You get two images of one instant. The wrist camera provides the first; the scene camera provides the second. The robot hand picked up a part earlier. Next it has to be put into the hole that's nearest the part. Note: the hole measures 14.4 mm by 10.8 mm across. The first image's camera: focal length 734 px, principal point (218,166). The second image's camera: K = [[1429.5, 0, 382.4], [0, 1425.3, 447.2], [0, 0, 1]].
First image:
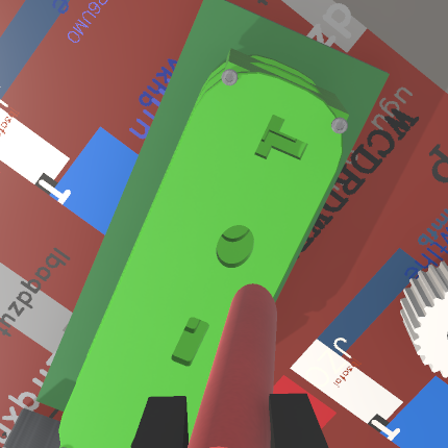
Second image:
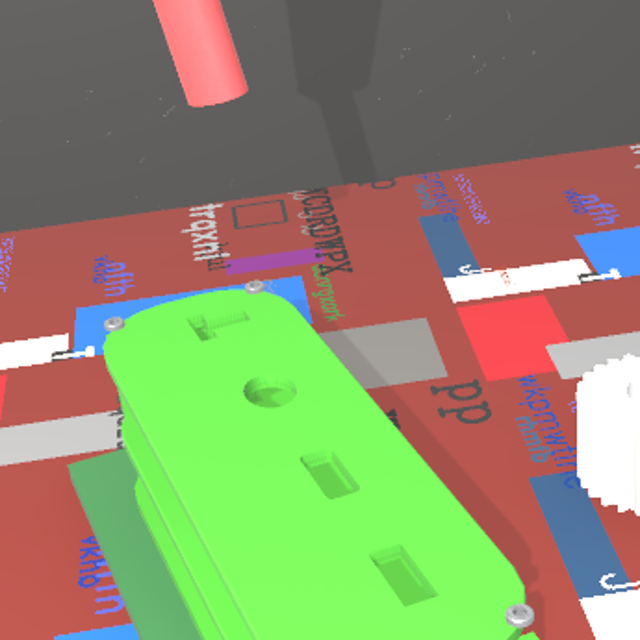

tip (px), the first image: (253,315)
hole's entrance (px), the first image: (235,246)
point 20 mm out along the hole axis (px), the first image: (234,273)
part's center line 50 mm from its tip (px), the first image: (238,403)
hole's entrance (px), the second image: (269,390)
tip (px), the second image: (218,96)
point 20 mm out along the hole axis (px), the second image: (257,306)
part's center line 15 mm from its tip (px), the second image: (192,19)
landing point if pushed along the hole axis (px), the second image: (260,370)
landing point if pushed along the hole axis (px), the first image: (251,221)
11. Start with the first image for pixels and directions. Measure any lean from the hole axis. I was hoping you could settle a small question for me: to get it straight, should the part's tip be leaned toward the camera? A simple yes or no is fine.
Yes
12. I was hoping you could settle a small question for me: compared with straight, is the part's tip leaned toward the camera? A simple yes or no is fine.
No
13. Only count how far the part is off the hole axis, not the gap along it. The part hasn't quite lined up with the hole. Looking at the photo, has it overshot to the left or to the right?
It has overshot to the right.
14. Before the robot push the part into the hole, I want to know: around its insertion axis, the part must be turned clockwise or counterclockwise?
Clockwise
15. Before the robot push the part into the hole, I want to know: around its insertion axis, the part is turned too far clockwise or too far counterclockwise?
Too far counterclockwise
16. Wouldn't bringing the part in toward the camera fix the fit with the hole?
No
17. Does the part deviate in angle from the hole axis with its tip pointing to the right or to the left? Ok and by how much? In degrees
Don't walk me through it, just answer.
right, 3 degrees
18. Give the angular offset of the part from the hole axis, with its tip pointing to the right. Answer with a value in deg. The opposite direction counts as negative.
+3
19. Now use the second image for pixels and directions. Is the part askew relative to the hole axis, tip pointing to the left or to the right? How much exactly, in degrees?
right, 10 degrees
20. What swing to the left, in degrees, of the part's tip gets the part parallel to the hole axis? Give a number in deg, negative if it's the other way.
+10
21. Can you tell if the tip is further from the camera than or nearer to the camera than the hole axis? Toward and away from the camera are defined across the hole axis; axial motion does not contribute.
further
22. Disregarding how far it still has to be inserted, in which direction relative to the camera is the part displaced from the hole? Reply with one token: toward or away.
away
